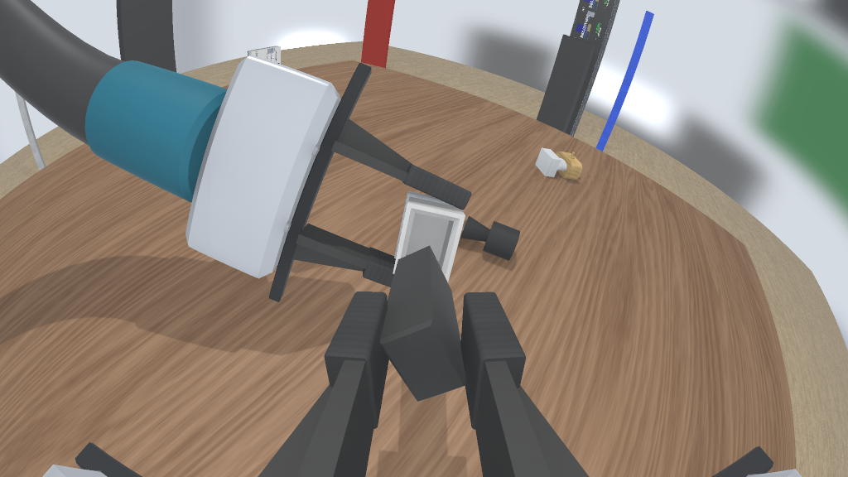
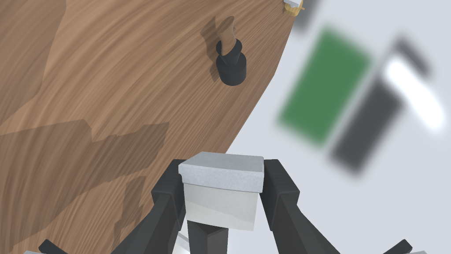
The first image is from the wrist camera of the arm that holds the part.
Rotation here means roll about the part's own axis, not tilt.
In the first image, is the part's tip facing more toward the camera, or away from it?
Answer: away
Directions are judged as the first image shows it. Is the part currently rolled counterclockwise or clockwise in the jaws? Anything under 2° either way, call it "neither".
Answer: counterclockwise
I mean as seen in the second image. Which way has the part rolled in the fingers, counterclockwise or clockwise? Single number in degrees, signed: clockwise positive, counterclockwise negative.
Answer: 25
